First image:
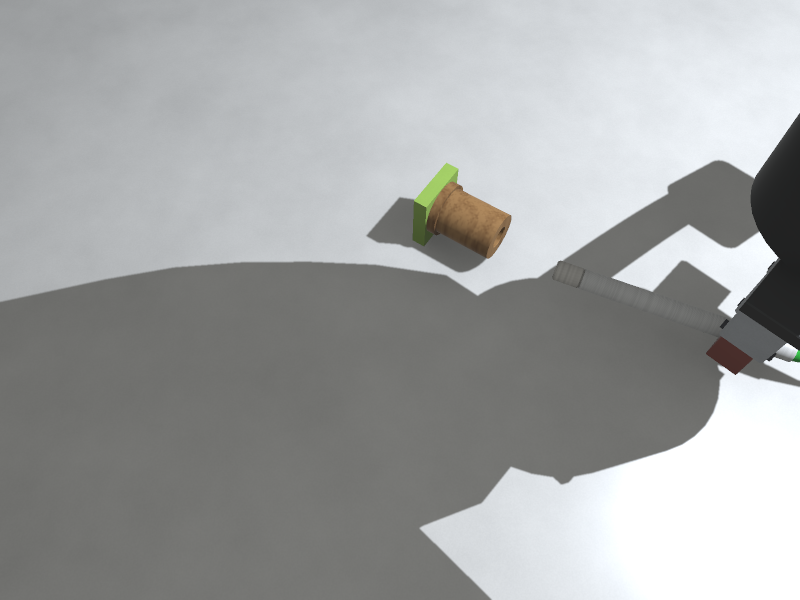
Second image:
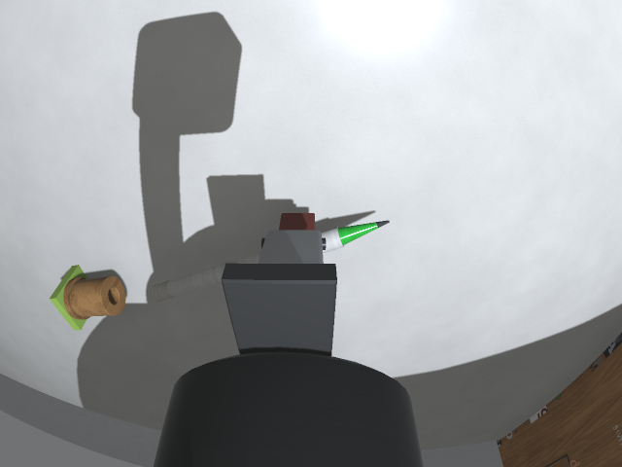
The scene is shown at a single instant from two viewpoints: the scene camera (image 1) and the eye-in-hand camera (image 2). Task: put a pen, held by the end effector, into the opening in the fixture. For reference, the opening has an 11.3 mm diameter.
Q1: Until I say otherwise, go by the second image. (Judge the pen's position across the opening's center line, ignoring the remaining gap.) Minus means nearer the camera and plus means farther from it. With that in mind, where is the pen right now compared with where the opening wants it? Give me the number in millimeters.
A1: +1.1 mm
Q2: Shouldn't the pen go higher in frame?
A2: Yes
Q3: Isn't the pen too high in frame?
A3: No
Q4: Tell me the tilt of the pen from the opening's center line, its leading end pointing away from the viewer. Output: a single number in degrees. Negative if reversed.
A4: 7.1
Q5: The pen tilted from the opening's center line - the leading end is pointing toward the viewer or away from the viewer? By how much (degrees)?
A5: away, 7.1 degrees
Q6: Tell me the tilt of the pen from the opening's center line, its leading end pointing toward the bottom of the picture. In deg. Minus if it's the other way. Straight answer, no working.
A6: 8.3
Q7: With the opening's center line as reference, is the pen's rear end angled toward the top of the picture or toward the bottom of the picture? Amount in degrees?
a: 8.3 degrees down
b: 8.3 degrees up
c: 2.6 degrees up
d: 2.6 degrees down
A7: b
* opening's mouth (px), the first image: [499, 237]
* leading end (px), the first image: [554, 269]
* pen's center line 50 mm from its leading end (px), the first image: [652, 303]
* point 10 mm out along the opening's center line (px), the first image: [515, 246]
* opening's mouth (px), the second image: [113, 295]
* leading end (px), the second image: [155, 293]
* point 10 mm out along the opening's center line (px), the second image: [125, 294]
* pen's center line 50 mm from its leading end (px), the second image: [222, 273]
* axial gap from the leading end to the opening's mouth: 33.6 mm
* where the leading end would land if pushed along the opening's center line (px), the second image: [115, 297]
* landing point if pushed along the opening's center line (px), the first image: [497, 239]
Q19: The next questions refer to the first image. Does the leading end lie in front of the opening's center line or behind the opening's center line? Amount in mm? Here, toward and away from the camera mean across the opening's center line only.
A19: in front, 0.9 mm
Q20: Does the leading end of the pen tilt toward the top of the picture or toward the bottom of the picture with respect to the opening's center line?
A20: down
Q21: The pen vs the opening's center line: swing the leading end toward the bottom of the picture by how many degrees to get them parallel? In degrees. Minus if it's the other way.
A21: -8.7
